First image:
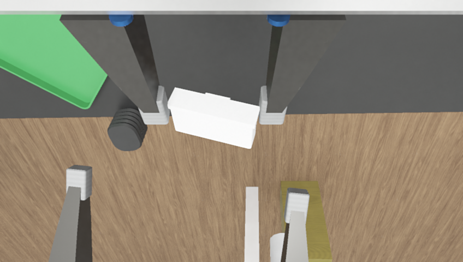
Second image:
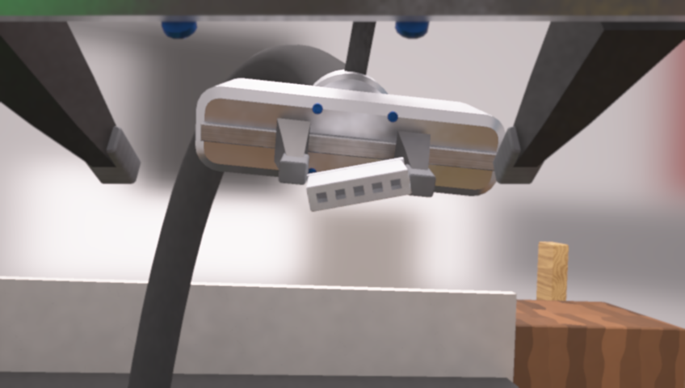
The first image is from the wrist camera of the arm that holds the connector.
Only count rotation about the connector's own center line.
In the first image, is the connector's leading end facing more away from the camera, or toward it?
Away

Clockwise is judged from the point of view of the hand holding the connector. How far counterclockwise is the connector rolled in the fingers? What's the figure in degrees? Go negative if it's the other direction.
-16
